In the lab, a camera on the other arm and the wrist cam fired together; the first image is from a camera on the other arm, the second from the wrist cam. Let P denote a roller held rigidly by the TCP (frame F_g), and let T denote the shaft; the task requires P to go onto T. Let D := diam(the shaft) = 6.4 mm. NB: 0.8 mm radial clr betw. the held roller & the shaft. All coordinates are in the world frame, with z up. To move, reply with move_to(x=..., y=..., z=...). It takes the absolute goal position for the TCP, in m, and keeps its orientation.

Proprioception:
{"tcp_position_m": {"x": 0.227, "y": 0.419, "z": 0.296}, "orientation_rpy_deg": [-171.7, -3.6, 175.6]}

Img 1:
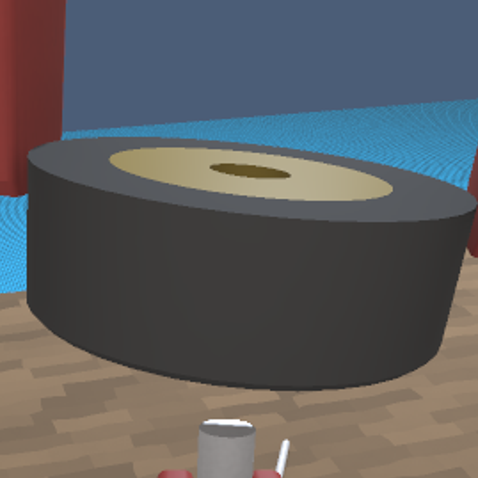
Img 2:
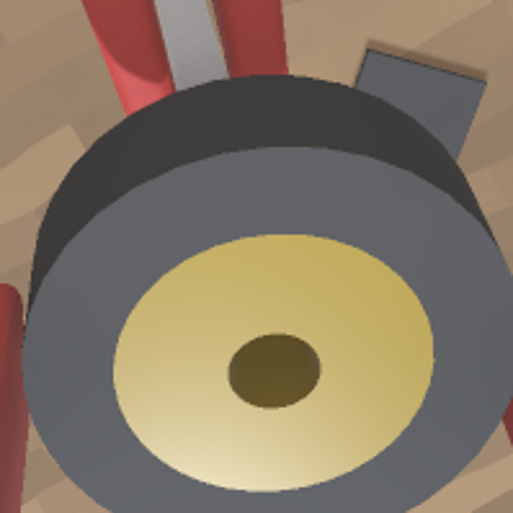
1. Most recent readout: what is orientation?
[-171.7, -3.6, 175.6]

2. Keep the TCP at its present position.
move_to(x=0.227, y=0.419, z=0.296)
